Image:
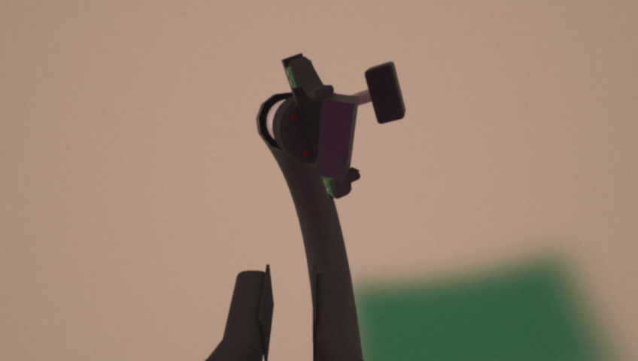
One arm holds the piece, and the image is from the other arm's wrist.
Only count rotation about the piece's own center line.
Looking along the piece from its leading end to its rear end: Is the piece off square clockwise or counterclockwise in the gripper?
clockwise
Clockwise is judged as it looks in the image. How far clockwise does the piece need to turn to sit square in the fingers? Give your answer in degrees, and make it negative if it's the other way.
-23.3
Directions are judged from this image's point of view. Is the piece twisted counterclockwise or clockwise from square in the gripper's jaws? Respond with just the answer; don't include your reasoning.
clockwise
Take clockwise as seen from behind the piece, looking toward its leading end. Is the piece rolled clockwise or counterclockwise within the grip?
counterclockwise
